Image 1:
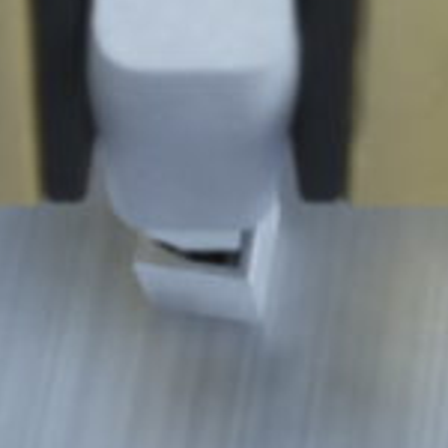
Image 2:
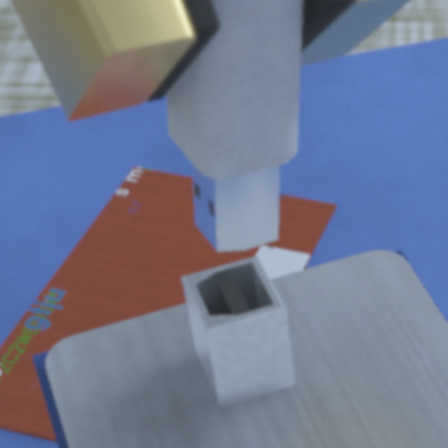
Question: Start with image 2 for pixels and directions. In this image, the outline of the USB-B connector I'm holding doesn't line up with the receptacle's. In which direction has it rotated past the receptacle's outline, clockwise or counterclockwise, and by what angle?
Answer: Counterclockwise, 10.1°.

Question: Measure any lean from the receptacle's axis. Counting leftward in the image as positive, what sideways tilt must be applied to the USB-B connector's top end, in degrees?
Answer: 6.1°

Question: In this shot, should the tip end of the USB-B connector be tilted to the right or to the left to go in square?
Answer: It should be tilted to the right.

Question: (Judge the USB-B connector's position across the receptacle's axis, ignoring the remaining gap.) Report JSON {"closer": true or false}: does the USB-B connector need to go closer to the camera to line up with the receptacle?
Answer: {"closer": false}

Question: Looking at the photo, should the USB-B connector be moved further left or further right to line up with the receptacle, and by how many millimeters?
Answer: Further left, 1.3 mm

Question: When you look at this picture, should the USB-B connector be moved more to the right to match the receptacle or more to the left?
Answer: left
